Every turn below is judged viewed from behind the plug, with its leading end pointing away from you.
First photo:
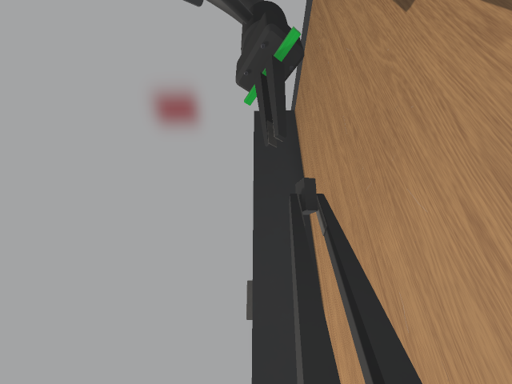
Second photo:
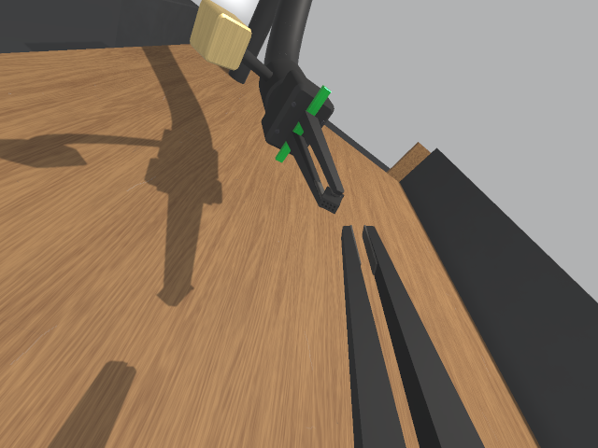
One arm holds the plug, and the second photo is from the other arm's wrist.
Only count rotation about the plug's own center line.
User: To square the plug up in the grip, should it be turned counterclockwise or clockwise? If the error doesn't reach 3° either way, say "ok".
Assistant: Counterclockwise
